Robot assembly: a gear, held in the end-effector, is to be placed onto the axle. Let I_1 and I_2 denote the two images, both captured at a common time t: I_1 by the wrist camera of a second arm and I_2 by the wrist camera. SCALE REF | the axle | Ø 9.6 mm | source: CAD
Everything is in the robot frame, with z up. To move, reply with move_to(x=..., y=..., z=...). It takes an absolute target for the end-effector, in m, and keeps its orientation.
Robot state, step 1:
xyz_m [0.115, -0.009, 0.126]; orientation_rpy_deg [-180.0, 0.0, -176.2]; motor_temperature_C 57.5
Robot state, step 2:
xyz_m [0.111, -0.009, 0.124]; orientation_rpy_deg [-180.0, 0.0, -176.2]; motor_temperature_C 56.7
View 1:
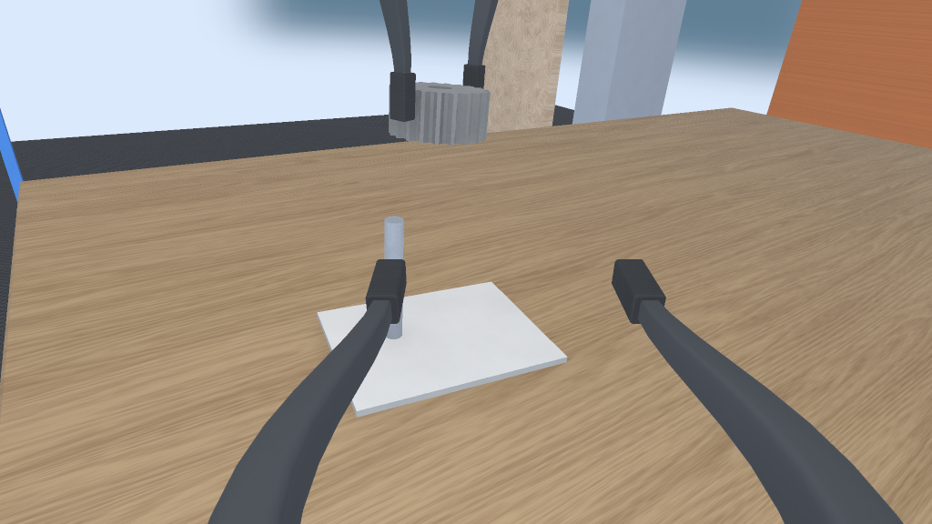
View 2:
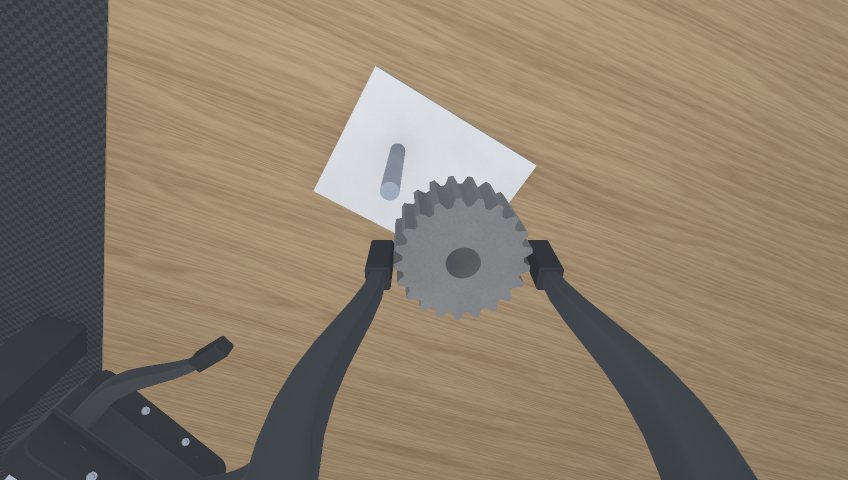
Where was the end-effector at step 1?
[0.115, -0.009, 0.126]
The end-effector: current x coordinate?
0.111
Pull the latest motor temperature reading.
56.7 C
